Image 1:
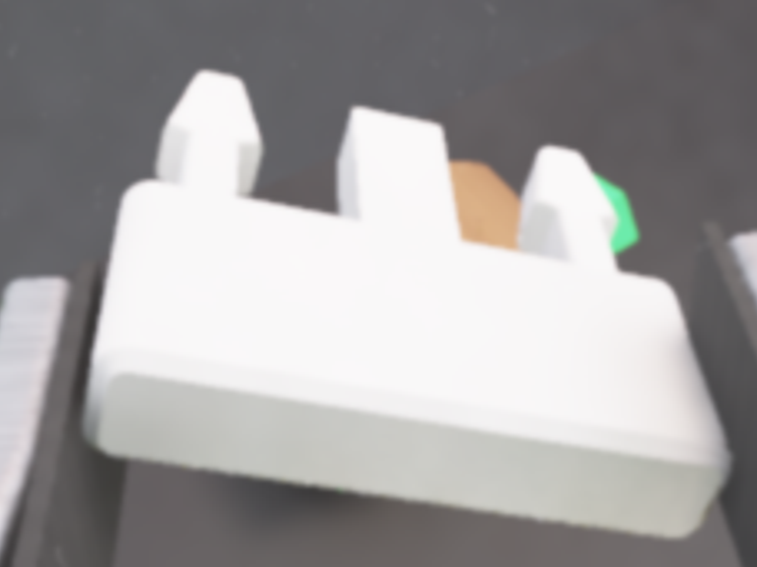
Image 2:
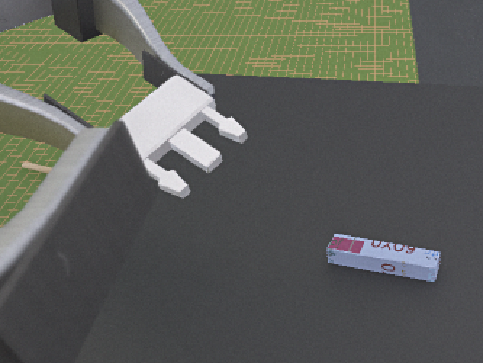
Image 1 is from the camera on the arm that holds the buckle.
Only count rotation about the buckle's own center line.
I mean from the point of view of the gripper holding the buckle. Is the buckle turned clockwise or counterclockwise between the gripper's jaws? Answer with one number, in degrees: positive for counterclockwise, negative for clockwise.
-17.5
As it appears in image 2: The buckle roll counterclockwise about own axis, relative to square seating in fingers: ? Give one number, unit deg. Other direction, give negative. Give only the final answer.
17.5
